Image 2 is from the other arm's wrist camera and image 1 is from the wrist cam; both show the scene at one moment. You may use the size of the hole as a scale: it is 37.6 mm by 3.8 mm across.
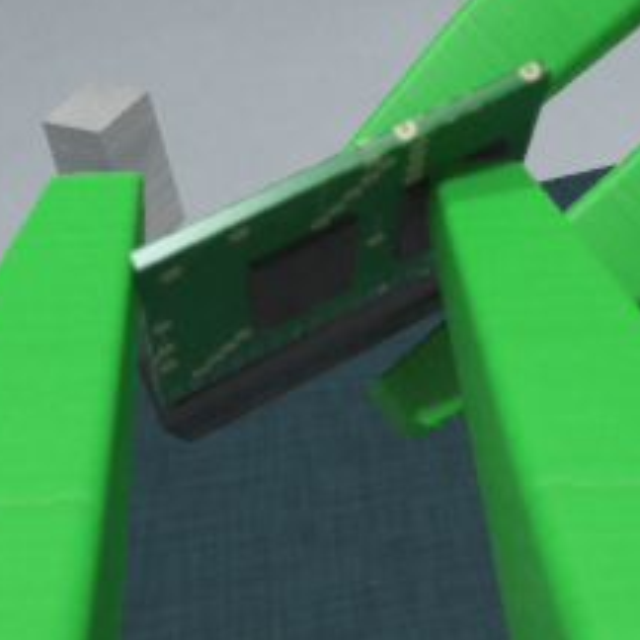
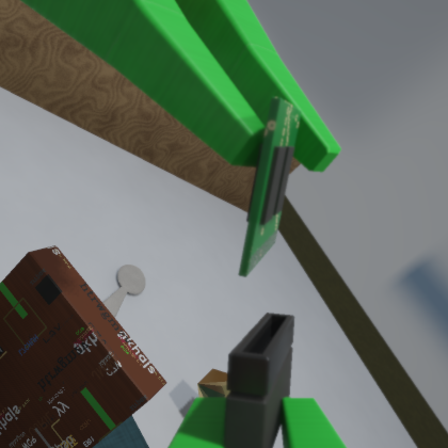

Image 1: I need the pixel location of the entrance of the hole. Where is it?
(330, 301)
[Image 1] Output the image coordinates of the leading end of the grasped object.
(333, 311)
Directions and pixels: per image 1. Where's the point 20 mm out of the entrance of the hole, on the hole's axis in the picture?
(326, 271)
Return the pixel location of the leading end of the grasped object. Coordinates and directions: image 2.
(259, 257)
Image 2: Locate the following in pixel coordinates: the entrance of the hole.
(267, 330)
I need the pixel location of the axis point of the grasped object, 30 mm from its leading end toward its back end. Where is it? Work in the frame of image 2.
(285, 121)
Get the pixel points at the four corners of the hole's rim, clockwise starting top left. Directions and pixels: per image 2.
(271, 314), (286, 315), (260, 353), (240, 351)
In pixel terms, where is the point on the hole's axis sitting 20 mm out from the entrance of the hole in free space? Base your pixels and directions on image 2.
(272, 241)
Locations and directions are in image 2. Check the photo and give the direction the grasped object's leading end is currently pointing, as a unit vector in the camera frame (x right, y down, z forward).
[-0.17, 0.96, 0.22]
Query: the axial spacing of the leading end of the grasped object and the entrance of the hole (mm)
16.2 mm
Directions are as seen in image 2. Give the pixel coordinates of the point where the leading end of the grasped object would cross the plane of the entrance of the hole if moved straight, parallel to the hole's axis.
(255, 328)
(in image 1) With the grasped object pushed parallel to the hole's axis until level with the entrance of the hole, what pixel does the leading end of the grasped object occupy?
(336, 331)
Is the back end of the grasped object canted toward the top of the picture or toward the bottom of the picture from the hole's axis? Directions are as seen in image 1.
Up
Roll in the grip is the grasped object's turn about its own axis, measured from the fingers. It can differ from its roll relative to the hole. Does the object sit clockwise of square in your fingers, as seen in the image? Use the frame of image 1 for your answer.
No
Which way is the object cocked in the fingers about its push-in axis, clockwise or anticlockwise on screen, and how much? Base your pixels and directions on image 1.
anticlockwise, 24°
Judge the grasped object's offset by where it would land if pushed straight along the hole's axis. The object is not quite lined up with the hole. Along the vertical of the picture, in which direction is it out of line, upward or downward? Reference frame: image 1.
Downward
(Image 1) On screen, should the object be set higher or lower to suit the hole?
higher
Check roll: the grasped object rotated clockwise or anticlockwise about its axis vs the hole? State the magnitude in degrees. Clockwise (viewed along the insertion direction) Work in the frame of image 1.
Anticlockwise, 1 deg
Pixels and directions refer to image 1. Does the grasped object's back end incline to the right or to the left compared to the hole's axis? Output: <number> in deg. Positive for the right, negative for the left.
3
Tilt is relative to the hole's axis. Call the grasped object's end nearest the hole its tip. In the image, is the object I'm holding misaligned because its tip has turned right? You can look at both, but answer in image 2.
No
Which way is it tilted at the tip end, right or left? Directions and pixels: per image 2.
left
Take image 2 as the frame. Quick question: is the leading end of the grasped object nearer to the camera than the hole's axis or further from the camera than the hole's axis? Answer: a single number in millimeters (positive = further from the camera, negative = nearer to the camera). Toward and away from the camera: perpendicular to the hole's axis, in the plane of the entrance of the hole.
1.3
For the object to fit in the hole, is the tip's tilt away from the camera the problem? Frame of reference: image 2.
Yes
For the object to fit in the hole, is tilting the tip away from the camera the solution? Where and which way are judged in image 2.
No
